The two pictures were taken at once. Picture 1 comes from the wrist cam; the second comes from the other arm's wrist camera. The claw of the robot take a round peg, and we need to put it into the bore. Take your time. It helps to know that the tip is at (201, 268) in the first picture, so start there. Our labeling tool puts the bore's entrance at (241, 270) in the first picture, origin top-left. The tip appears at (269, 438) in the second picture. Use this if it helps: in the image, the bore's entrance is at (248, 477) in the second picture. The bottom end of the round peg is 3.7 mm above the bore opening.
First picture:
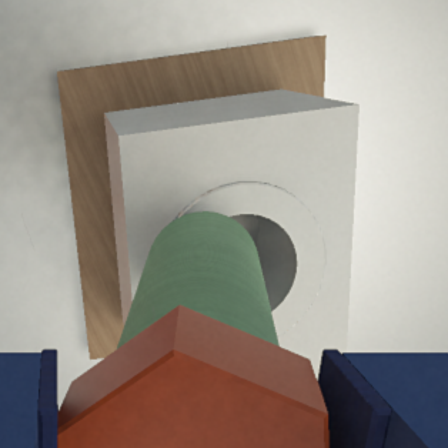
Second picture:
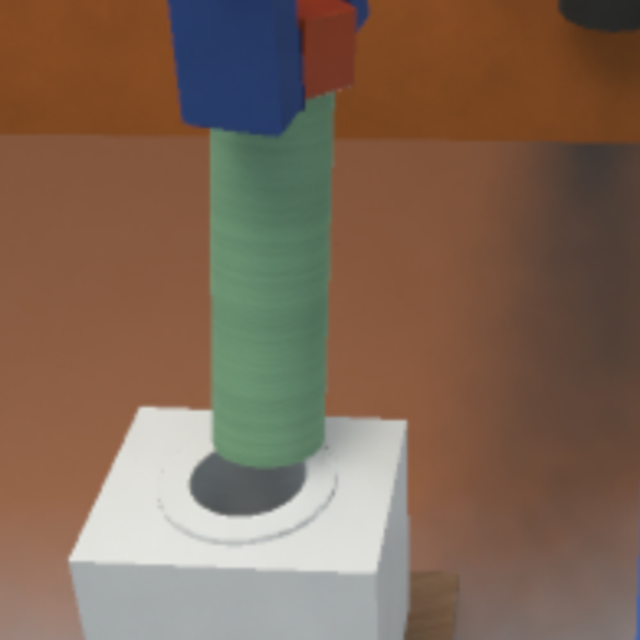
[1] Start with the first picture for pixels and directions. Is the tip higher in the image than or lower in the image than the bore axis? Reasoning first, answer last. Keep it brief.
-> Tip at (201, 268), bore at (241, 270)
Gap along the axis ≈ 3.7 mm
Pushed straight in, it lands at (199, 264)
Its miss has a component of 7.0 px toward the top of the picture
Scale that way ≈ 4.22 px/mm
Offset = 7.0 / 4.22 = 1.7 mm
Answer: Higher
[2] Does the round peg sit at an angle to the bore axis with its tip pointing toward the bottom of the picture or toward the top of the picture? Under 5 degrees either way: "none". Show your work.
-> Tip at (201, 268)
50 mm back along its center line: (198, 336)
If it were straight, that would be at (248, 342)
The difference has a component of 4.7 px toward the top of the picture
At about 5.51 px/mm, that's 4.7 / 5.51 = 0.9 mm
Its rear end leans asin(0.9 / 50) = 1° that way, so its tip points toward the bottom of the picture
Answer: none
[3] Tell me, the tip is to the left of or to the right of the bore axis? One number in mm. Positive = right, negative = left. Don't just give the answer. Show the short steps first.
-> Tip at (201, 268), bore at (241, 270)
Gap along the axis ≈ 3.7 mm
Pushed straight in, it lands at (199, 264)
Its miss has a component of 42.4 px left
Scale that way ≈ 4.23 px/mm
Offset = 42.4 / 4.23 = 10.0 mm
Answer: -10.0
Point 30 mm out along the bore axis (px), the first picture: (272, 309)
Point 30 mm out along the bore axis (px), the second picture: (238, 375)
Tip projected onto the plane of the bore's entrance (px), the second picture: (270, 450)
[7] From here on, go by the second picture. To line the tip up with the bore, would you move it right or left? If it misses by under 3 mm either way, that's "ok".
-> Left
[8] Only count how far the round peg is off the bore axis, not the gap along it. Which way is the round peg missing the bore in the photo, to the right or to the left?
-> It's missing it to the right.
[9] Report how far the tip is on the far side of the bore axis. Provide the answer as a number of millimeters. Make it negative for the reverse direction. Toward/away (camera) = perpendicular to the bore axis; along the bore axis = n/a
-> 8.6
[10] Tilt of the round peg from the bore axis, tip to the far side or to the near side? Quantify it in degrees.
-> Near side, 9 degrees
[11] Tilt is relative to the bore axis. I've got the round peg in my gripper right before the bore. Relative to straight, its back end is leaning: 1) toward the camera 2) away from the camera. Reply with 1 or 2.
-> 2
